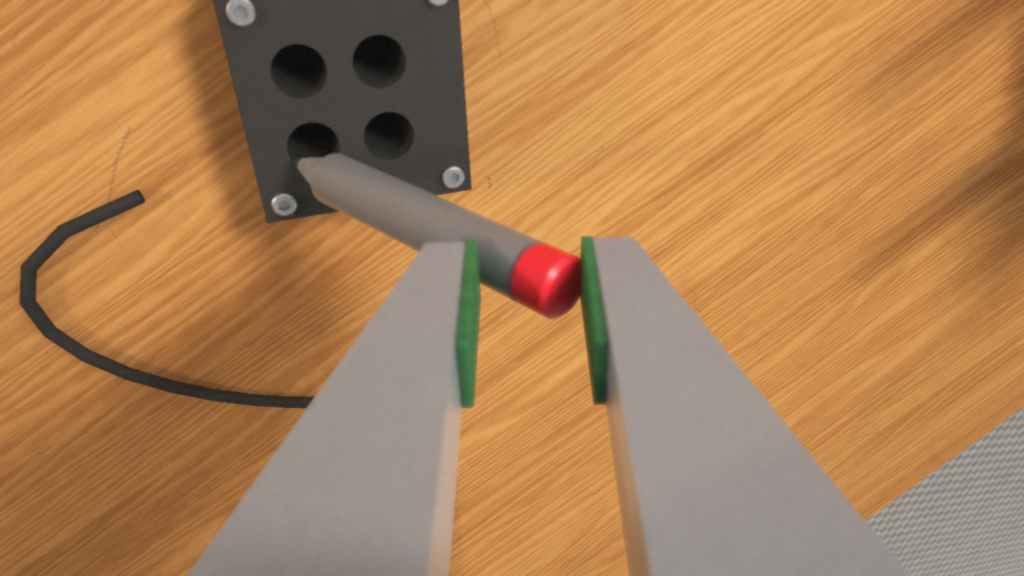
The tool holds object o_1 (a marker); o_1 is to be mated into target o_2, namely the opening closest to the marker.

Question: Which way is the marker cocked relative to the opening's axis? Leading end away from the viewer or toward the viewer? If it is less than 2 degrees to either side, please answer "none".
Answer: none

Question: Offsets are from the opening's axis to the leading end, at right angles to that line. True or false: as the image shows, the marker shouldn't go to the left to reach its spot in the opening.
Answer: True

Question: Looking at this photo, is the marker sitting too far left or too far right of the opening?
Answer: It's sitting too far left.

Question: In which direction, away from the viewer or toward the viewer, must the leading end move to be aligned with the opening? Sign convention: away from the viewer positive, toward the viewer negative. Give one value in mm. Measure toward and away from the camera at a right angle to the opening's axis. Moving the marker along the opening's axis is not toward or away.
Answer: -1.9

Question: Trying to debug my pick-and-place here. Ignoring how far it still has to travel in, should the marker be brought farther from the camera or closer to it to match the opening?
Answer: Closer
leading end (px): x=294, y=160
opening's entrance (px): x=313, y=147
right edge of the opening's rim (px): x=339, y=143
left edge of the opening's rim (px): x=287, y=150
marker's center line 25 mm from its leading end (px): x=352, y=188
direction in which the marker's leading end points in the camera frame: [-0.72, -0.36, 0.59]
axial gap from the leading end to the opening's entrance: 2.7 mm
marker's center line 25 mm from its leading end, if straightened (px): x=301, y=202
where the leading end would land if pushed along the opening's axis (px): x=294, y=156
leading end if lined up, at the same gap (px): x=314, y=150
